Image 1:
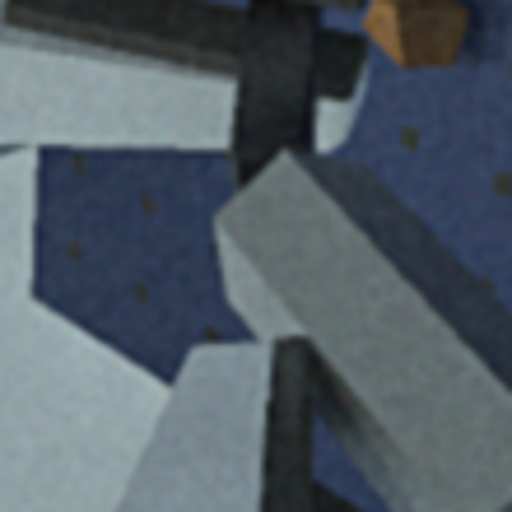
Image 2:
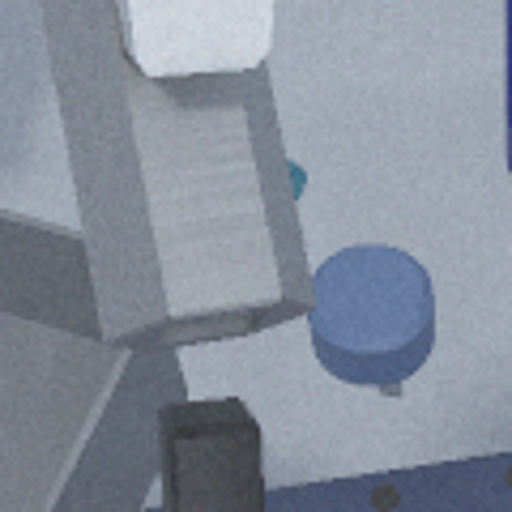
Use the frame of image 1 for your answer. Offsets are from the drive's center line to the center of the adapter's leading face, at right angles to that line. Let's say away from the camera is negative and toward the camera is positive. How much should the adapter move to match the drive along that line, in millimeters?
+0.7 mm
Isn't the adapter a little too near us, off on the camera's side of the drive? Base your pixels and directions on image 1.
No
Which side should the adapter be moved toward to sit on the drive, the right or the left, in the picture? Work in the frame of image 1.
left
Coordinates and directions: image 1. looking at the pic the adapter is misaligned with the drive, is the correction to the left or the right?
to the left
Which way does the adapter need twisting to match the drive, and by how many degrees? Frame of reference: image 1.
Clockwise, 2°
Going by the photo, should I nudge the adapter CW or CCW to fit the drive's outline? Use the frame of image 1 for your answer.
Nudge it 2° CW.
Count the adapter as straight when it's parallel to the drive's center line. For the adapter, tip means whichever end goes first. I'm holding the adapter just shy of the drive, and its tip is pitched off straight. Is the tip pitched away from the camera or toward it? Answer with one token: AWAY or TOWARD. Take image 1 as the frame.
AWAY
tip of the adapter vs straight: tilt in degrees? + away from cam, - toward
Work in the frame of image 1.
+8°
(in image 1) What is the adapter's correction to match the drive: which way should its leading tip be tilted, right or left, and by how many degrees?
Right, 25 degrees
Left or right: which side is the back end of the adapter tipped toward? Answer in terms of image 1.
Right
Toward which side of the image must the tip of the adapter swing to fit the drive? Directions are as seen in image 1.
Right
